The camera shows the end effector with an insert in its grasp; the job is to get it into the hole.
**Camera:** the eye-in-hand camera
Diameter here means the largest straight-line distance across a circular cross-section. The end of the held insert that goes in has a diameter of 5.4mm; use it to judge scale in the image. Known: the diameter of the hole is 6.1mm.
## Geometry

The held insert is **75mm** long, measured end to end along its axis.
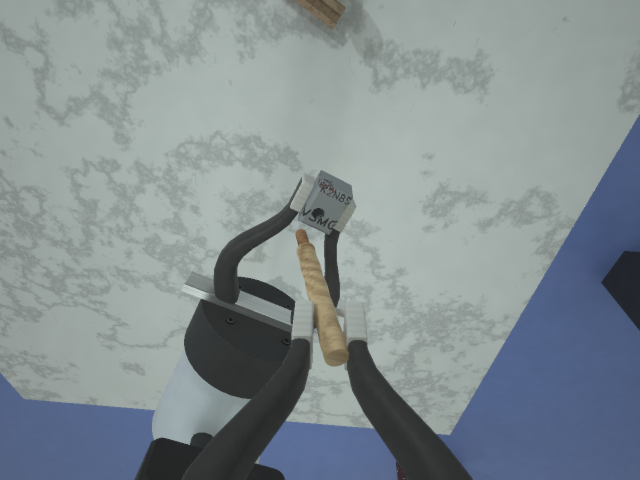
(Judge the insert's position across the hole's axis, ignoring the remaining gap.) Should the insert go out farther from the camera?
No

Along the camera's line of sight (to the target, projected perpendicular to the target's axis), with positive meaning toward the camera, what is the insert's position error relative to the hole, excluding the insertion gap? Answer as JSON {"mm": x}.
{"mm": -6.7}

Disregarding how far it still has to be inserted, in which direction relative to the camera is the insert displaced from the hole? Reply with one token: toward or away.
away

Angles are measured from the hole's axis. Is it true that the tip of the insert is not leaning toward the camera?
Yes

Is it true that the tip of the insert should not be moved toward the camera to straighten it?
No

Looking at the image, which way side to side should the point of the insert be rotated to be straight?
Right

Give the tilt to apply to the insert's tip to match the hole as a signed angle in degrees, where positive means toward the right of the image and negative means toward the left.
+12°

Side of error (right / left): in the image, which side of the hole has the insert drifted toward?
Left
